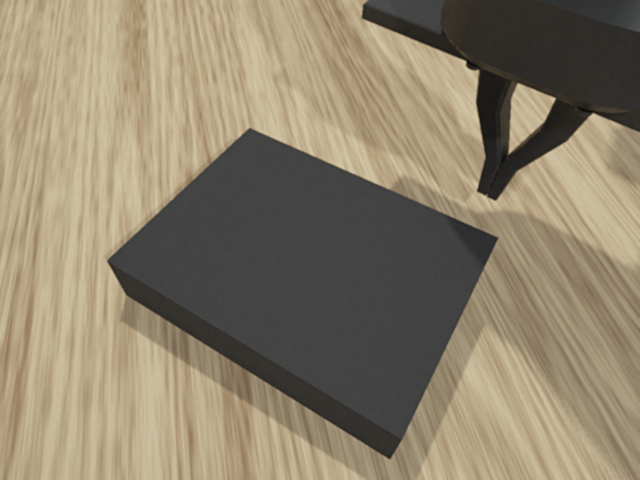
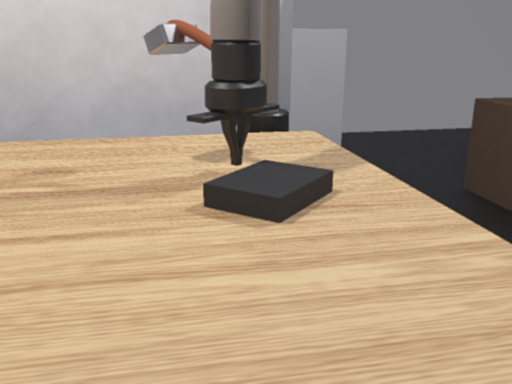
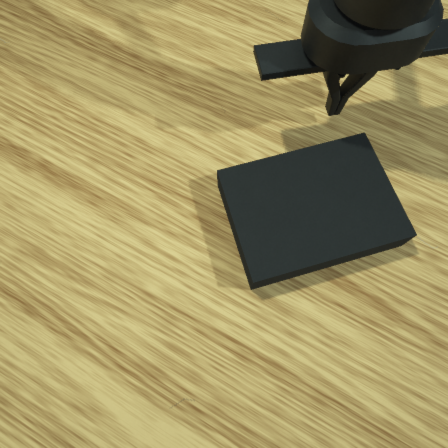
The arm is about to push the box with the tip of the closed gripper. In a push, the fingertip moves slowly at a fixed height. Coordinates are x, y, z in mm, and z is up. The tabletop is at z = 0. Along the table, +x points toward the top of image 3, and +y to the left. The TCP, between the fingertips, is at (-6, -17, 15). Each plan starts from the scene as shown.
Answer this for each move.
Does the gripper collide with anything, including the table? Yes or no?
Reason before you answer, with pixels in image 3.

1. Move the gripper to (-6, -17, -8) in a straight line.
Path of the gripper's tip: (332, 110) to (324, 128)
Height above the table: 15 mm to -8 mm
After 16 mm, a finger hits the table at (328, 126).
Answer: Yes

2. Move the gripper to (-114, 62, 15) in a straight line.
Path of the gripper's tip: (332, 110) to (229, 246)
Height above the table: 15 mm to 15 mm
After 40 mm, a finger hits the box at (314, 145).
Answer: Yes

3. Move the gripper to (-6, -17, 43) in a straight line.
Path of the gripper's tip: (332, 110) to (343, 84)
Height above the table: 15 mm to 43 mm
Nothing is in the way.
Answer: No

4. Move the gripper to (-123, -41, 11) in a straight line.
Path of the gripper's tip: (332, 110) to (386, 260)
Height above the table: 15 mm to 11 mm
After 25 mm, a finger hits the box at (354, 135).
Answer: Yes
